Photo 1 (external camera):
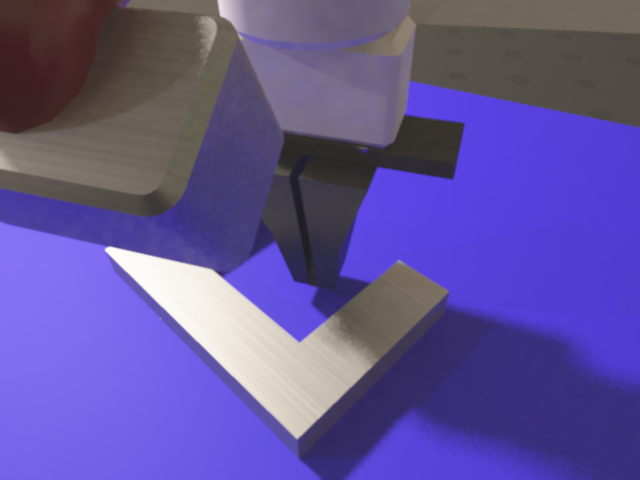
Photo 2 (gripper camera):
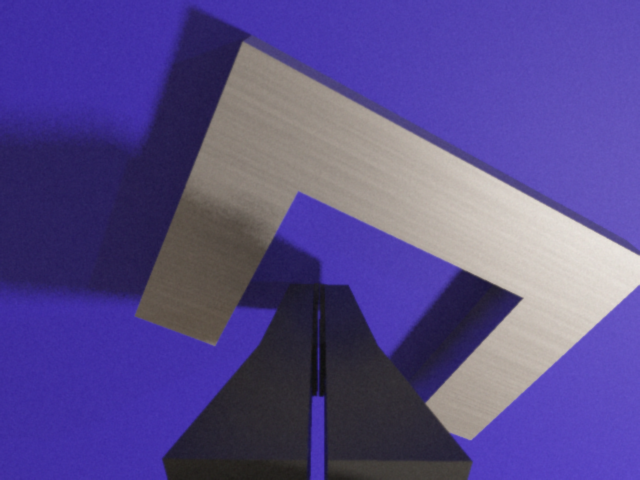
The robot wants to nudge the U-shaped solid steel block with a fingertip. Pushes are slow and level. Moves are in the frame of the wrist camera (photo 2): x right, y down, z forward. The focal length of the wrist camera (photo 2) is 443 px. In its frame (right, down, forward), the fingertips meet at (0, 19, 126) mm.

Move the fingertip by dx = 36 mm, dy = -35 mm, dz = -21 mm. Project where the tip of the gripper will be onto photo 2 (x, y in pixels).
(471, 173)

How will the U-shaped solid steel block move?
It slides, and turns clockwise by about 10° (seen from above).
